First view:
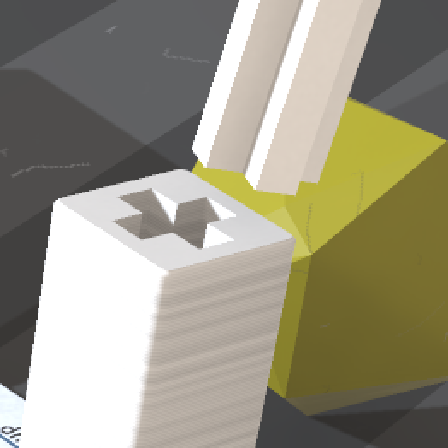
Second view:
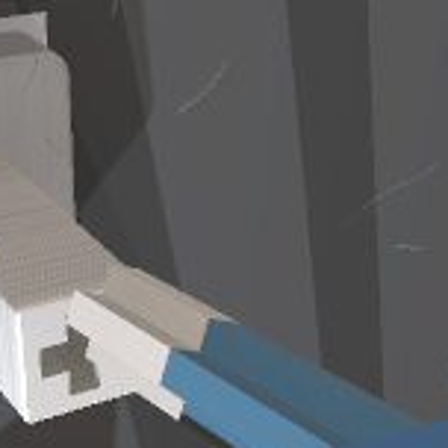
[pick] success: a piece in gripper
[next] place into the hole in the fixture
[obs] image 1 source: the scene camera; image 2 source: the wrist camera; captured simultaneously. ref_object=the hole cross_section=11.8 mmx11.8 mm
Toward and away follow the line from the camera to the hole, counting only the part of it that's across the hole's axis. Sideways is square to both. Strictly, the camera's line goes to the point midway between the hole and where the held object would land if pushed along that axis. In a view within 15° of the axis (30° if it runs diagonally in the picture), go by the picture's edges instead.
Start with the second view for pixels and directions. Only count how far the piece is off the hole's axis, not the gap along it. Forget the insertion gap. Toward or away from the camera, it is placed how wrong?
Too much toward the camera

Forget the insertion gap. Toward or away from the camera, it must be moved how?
Away from the camera

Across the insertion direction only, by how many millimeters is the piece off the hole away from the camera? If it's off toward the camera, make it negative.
-5.0 mm

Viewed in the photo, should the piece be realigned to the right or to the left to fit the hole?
Left

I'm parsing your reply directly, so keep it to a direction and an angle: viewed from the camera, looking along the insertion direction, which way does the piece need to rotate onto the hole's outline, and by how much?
counterclockwise 23°

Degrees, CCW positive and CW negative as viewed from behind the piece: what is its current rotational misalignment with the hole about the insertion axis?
-23°

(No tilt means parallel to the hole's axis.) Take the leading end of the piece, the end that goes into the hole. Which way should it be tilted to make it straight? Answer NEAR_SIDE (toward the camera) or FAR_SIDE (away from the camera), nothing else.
NEAR_SIDE

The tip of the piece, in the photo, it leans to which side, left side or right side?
left

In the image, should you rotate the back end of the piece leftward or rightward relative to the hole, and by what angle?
Leftward, 7°
